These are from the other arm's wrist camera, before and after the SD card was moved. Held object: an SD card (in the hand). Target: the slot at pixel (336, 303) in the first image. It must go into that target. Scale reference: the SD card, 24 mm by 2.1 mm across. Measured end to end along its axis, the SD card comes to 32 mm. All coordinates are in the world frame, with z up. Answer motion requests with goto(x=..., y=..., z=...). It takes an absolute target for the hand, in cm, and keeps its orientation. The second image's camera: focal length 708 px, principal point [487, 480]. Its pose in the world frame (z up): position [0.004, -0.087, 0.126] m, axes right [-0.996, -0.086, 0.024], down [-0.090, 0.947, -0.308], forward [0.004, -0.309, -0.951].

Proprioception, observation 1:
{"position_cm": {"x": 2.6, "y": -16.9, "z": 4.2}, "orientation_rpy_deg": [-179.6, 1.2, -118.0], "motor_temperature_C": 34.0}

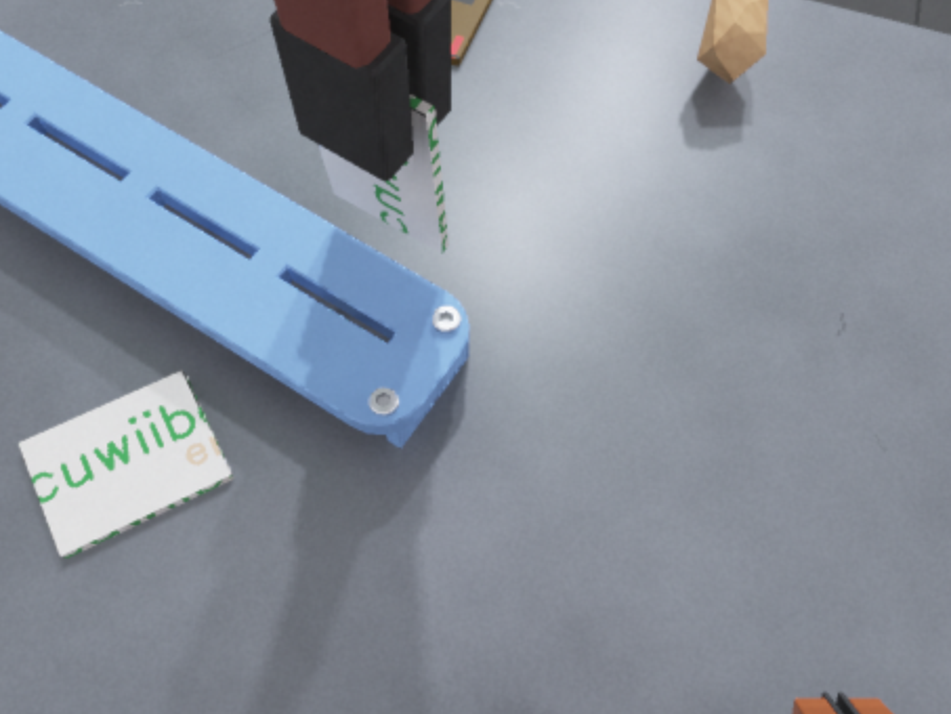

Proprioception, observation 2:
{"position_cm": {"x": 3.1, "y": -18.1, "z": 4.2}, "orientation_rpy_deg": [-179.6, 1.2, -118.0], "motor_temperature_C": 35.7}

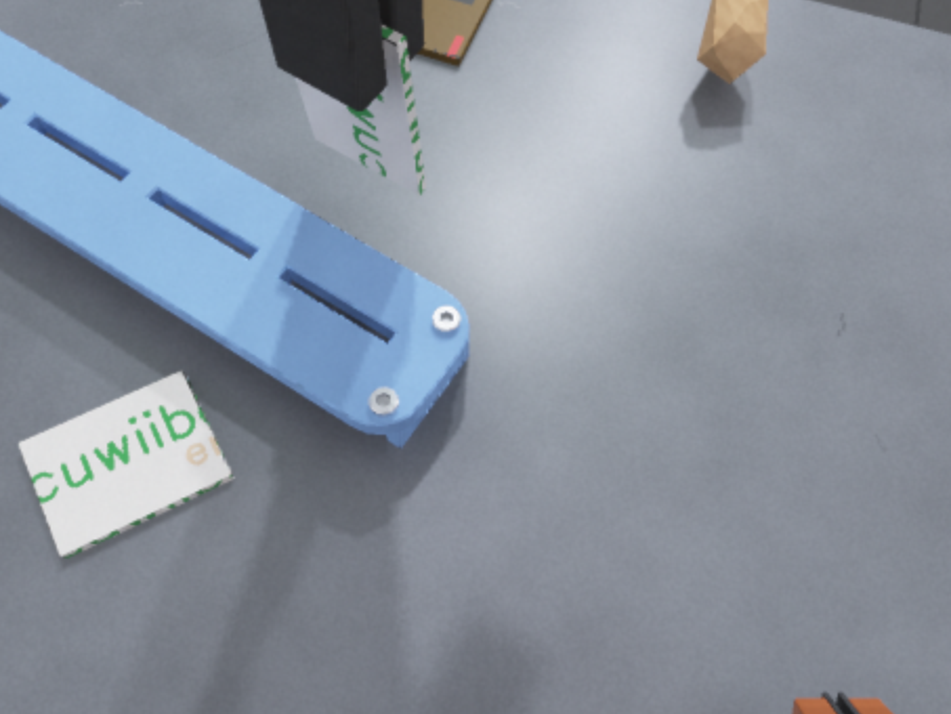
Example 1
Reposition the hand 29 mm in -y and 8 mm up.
goto(x=3.1, y=-21.0, z=5.0)

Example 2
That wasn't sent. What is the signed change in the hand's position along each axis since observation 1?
{"x": 0.5, "y": -1.2, "z": 0.0}
